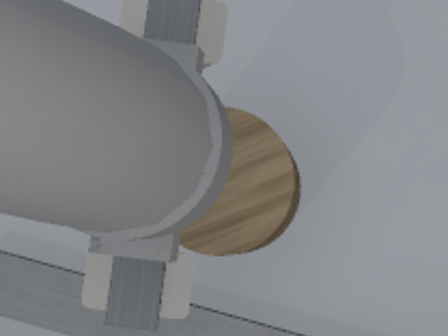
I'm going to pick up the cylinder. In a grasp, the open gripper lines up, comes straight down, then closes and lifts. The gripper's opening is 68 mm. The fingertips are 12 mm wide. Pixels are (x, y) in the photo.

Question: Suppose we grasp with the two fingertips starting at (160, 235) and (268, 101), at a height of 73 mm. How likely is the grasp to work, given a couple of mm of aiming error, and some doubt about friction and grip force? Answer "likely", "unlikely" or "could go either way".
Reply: likely
